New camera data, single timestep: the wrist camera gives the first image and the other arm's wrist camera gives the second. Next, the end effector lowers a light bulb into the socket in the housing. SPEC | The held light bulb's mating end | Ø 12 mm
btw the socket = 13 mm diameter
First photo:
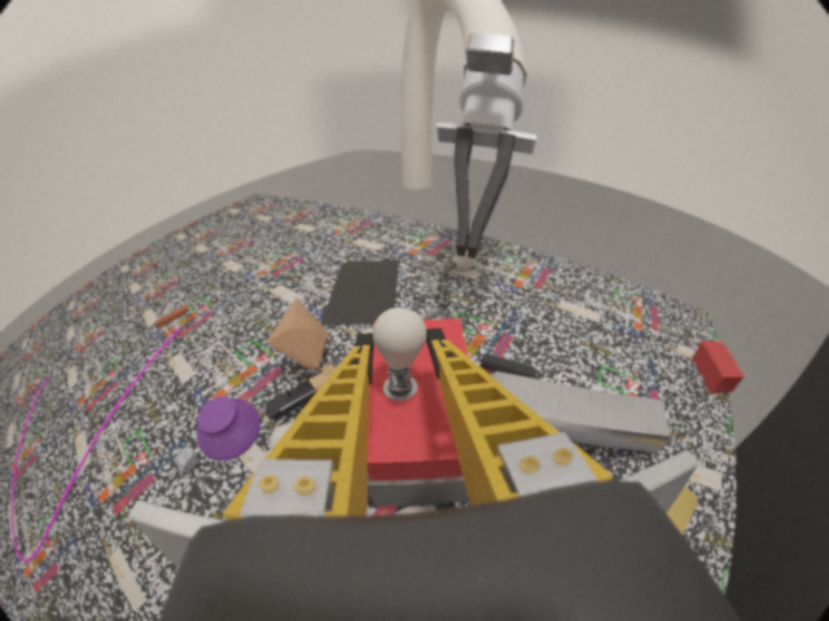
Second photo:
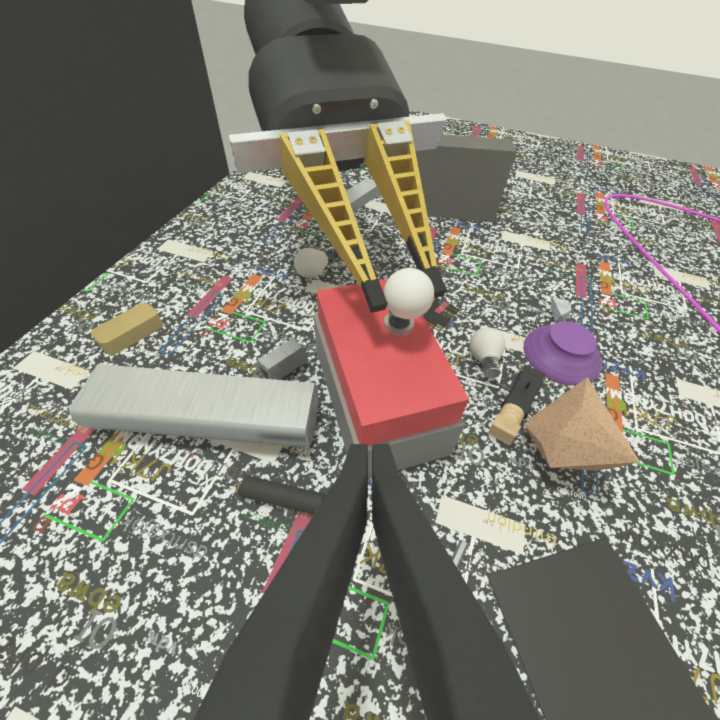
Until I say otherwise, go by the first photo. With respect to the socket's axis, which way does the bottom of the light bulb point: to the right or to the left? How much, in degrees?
left, 4.7°
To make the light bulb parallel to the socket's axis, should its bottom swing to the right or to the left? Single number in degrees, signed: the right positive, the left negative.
4.7
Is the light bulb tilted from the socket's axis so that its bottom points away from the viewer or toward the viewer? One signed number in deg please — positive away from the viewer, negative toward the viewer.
-31.7
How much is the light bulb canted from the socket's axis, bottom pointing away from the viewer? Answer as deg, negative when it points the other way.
-31.7
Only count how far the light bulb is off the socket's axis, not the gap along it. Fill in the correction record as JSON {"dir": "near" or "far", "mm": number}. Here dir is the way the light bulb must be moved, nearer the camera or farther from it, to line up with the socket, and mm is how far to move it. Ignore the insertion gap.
{"dir": "far", "mm": 5.3}
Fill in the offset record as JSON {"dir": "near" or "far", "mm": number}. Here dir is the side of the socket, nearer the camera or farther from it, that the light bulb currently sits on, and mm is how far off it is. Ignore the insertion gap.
{"dir": "near", "mm": 5.3}
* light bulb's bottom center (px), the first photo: (400, 387)
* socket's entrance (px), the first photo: (400, 386)
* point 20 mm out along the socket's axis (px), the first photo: (397, 361)
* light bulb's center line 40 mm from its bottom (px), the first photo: (399, 308)
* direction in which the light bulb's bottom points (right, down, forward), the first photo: [0.00, 1.00, 0.10]
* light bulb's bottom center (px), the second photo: (396, 307)
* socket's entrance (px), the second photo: (399, 320)
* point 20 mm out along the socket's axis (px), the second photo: (403, 295)
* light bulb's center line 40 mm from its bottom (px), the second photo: (415, 286)
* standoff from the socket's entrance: 6.1 mm
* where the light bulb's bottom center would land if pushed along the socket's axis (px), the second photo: (395, 314)
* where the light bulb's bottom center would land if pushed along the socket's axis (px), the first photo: (400, 394)
